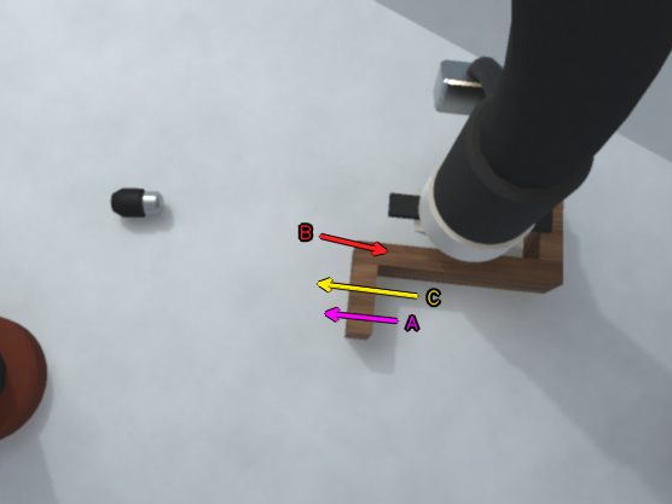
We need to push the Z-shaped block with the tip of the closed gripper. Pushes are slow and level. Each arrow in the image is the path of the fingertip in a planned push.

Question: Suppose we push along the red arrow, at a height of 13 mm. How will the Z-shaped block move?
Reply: It slides along with almost no turn.

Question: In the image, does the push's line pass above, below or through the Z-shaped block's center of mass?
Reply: Through it

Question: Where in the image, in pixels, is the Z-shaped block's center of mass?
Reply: (452, 267)

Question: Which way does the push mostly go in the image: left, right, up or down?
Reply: right

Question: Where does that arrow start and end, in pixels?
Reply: From (321, 236) to (384, 251)
